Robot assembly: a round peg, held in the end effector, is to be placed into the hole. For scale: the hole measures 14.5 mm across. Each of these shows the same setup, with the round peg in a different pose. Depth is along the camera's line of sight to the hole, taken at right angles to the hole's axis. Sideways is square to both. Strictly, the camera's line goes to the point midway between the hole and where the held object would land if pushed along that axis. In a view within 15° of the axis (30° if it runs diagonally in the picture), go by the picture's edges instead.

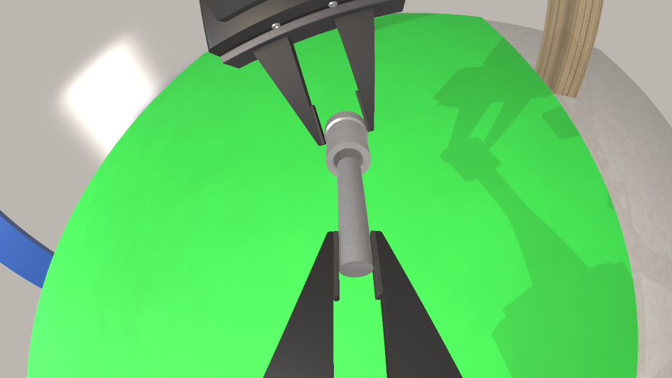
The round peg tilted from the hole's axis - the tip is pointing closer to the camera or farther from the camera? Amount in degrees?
0.0 degrees

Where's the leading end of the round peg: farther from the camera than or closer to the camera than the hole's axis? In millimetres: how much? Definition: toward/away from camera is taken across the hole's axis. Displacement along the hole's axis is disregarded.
0.0 mm

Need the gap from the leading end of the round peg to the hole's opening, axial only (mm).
4.3

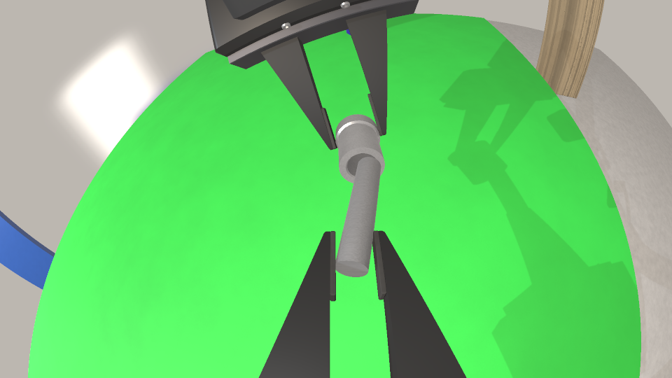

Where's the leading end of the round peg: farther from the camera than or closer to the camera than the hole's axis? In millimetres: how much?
0.5 mm closer

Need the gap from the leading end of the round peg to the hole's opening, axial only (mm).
1.3

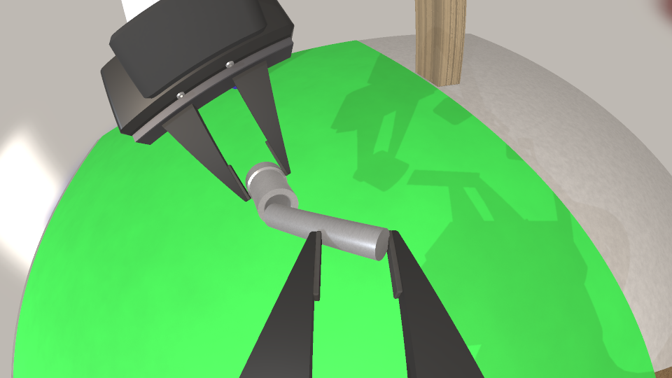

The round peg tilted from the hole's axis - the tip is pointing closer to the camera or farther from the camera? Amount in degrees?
5.7 degrees farther

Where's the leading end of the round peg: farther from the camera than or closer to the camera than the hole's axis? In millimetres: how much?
7.1 mm closer

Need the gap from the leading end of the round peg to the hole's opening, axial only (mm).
13.6

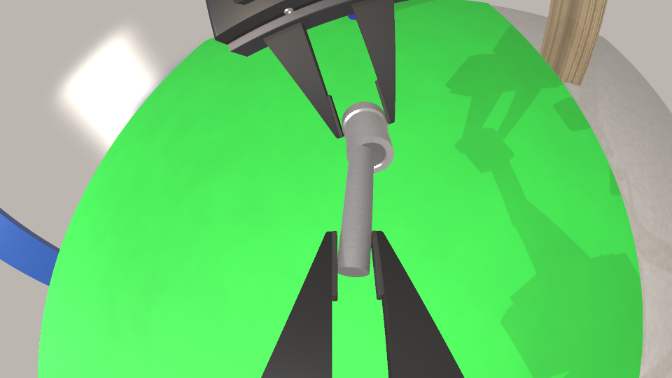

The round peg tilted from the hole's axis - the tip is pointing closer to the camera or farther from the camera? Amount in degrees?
5.9 degrees closer

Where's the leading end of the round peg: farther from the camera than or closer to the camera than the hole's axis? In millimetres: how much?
2.7 mm closer

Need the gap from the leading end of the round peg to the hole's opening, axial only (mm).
1.2

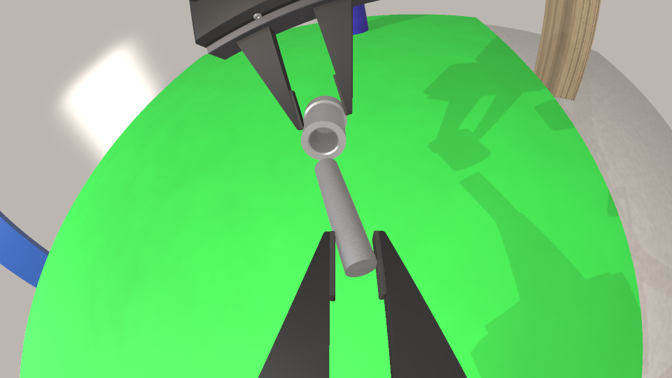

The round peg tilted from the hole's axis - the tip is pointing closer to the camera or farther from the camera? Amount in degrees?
0.8 degrees closer

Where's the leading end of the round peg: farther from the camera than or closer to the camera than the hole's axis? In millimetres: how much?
8.3 mm farther

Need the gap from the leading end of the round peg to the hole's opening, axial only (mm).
10.7

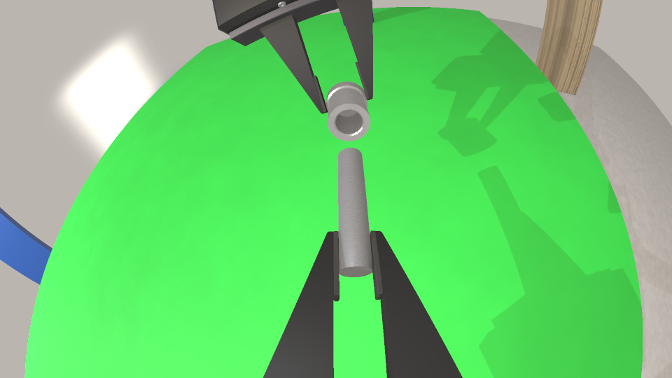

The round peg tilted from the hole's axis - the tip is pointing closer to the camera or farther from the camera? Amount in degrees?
8.2 degrees closer

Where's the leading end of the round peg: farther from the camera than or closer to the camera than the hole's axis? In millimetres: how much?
6.2 mm farther

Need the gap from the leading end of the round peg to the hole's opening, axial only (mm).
22.0

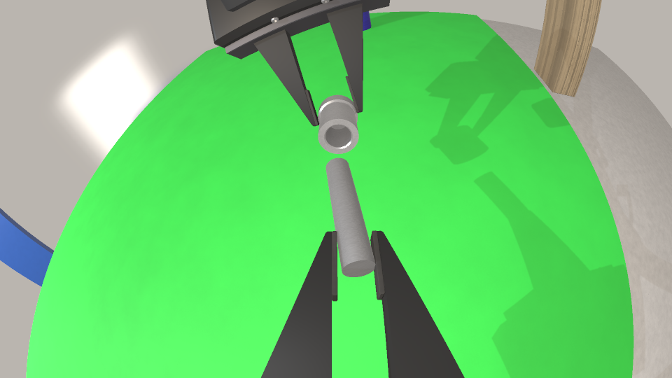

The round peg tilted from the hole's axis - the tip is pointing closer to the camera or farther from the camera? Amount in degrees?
0.0 degrees

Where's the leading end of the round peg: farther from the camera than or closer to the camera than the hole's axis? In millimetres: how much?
3.3 mm farther

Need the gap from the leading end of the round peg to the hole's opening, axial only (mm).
23.6

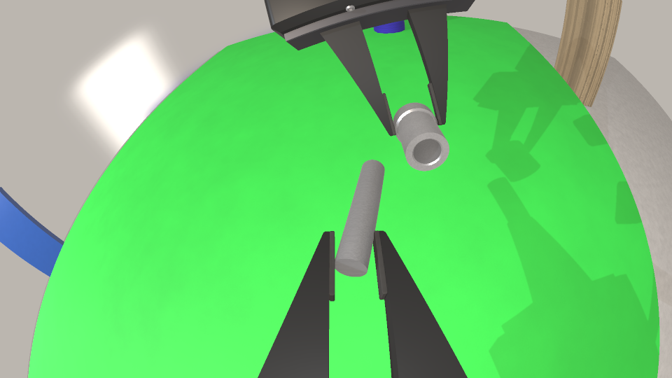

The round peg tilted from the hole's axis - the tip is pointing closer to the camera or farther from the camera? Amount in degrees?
4.7 degrees farther

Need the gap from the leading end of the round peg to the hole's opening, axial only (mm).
3.2
